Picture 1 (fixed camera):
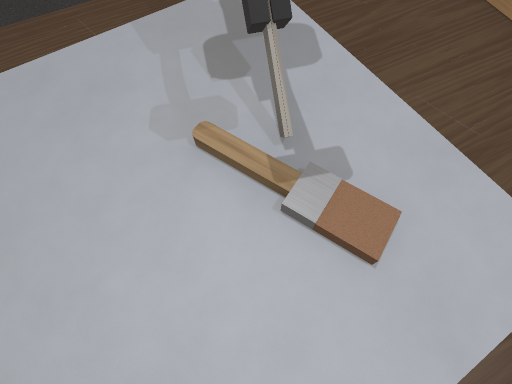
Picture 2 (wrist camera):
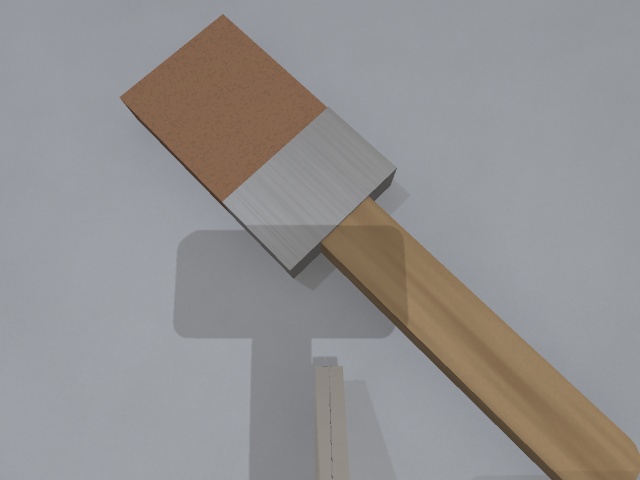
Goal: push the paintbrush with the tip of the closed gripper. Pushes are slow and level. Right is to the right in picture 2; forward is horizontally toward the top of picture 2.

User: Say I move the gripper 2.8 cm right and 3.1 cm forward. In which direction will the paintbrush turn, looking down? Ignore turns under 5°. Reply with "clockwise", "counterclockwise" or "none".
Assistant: counterclockwise

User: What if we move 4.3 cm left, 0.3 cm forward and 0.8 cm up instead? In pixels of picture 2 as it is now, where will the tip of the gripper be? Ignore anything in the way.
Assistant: [143, 371]

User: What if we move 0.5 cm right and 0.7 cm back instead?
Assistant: [350, 414]
